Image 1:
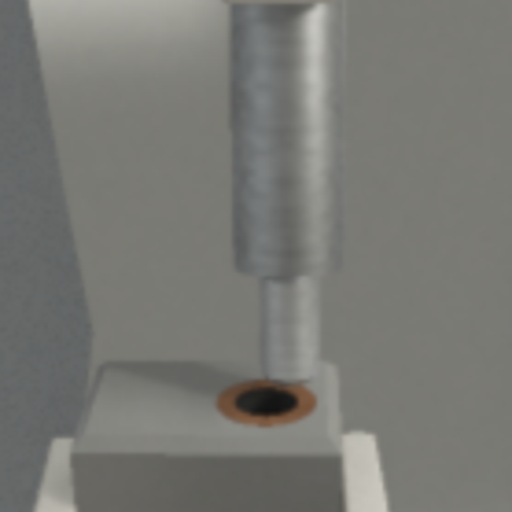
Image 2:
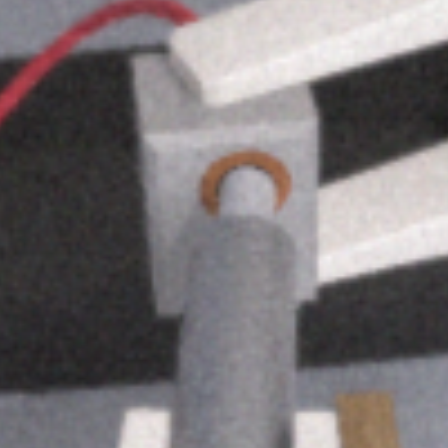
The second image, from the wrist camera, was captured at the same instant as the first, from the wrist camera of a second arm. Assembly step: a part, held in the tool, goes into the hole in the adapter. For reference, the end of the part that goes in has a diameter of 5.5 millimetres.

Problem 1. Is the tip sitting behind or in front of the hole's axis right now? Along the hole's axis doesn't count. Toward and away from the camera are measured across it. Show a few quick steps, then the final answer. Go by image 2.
Image 2: tip at [248, 184], hole at [245, 187]
Image 1: tip at [290, 380], hole at [266, 402]
Let g be the gap along the axis, d the offset away from image 2's camera, and s the offset to the right in image 2
s ≈ 0.4 mm
In image 2 it looks -0.3 mm out along the axis: 0.62 g + 0.78 d = -0.3
In image 1 it looks 2.0 mm out along the axis: 0.88 g - 0.05 d - 0.46 s = 2.0
Solving: g = 2.4 mm, d = -2.3 mm
Answer: In front
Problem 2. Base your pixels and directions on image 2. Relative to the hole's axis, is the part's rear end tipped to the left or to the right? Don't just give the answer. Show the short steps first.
Tip at [248, 184]
30 mm back along its center line: [235, 399]
If it were straight, that would be at [295, 396]
The difference has a component of 59.3 px to the left
At about 11.63 px/mm, that's 59.3 / 11.63 = 5.1 mm
Its rear end leans asin(5.1 / 30) = 10° that way, so its tip points to the right
Answer: Left
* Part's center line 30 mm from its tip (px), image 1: [287, 60]
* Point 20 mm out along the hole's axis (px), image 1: [263, 203]
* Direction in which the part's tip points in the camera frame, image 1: [0.01, 0.99, 0.13]
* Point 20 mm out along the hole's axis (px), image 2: [273, 318]
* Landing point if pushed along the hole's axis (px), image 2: [244, 170]
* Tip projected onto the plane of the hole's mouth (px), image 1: [290, 402]
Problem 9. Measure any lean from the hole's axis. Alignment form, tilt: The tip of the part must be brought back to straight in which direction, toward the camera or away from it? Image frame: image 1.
The tip must be brought back 10° away from the camera.
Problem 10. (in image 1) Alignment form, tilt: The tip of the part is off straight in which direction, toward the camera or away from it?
The tip is off straight by 10° toward the camera.
